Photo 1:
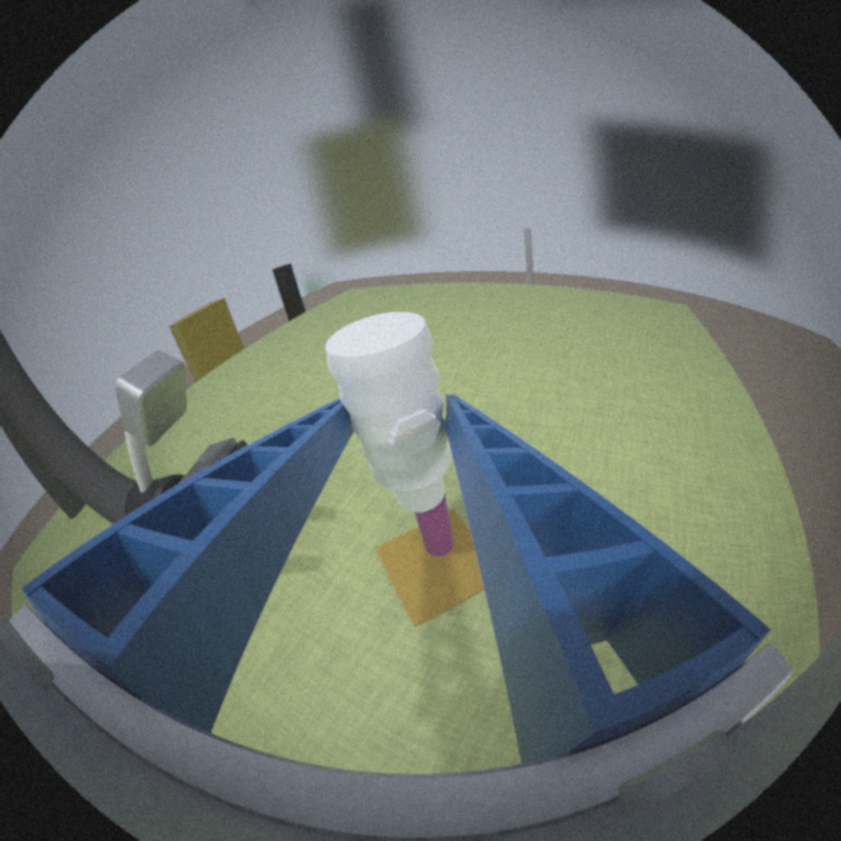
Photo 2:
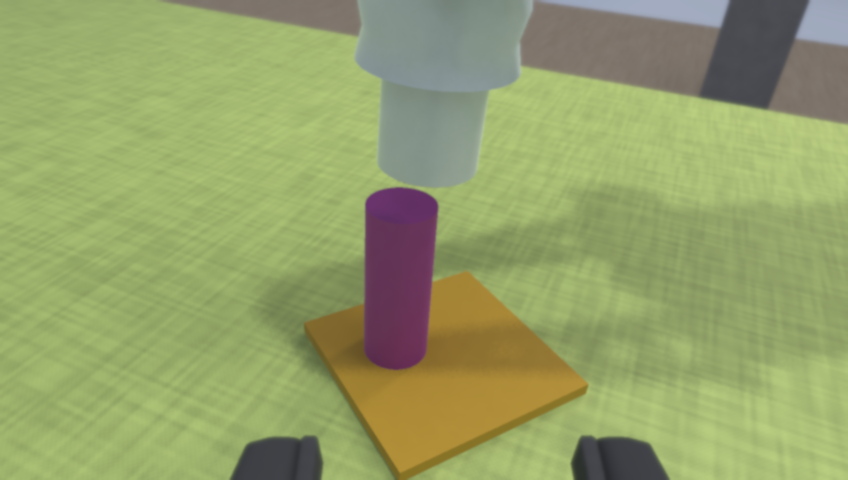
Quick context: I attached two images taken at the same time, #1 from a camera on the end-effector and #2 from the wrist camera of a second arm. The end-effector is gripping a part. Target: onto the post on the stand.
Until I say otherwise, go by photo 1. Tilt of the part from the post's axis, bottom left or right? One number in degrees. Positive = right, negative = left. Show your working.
Bottom at [420, 492]
50 mm back along its center line: [395, 408]
If it were straight, that would be at [398, 405]
The difference has a component of 2.9 px left
At about 2.73 px/mm, that's 2.9 / 2.73 = 1.1 mm
Its upper end leans asin(1.1 / 50) = 1° that way, so its bottom points right
Final answer: 1
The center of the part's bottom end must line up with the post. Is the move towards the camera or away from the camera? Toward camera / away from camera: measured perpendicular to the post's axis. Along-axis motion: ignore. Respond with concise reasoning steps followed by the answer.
Photo 1: bottom at [420, 492], post at [428, 499]
Photo 2: bottom at [426, 163], post at [401, 204]
Let g be the gap along the axis, d the offset away from photo 1's camera, and s the offset to the right in photo 1
s ≈ -3.0 mm
In photo 1 it looks 4.0 mm out along the axis: 0.63 g + 0.78 d + 0.01 s = 4.0
In photo 2 it looks 9.7 mm out along the axis: 0.87 g - 0.12 d + 0.48 s = 9.7
Solving: g = 12.2 mm, d = -4.7 mm
Final answer: Away
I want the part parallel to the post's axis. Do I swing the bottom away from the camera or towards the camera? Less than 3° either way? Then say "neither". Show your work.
Bottom at [420, 492]
50 mm back along its center line: [395, 408]
If it were straight, that would be at [398, 405]
The difference has a component of 2.1 px towards the camera
At about 1.51 px/mm, that's 2.1 / 1.51 = 1.4 mm
Its upper end leans asin(1.4 / 50) = 2° that way, so its bottom points away from the camera
Final answer: neither
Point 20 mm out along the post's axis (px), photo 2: [405, 127]
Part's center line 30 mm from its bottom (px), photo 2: [440, 31]
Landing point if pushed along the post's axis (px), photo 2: [423, 209]
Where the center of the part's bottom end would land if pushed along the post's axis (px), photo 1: [424, 507]
